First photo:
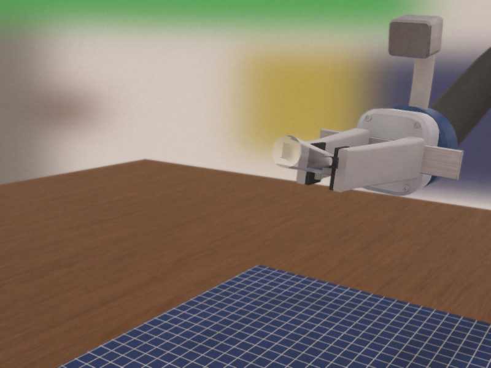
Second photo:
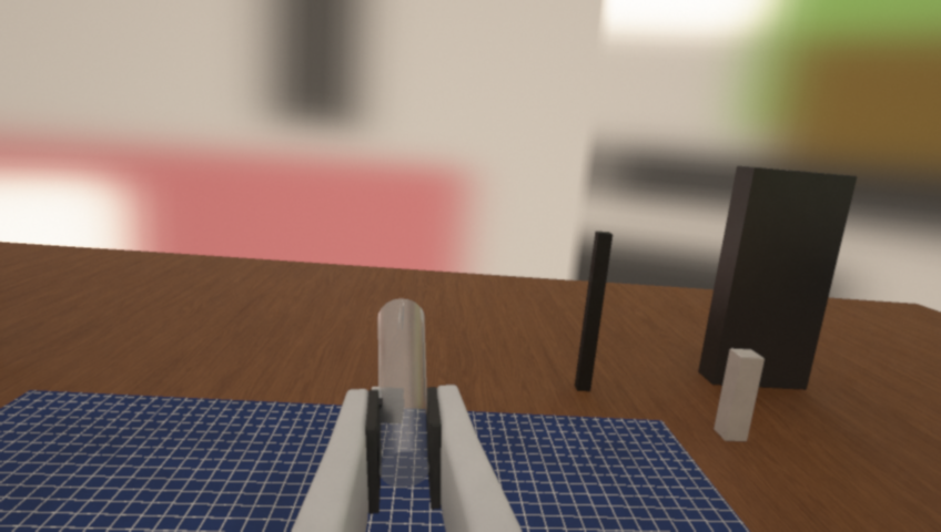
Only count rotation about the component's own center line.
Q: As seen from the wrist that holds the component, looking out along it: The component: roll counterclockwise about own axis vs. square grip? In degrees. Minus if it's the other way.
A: -6
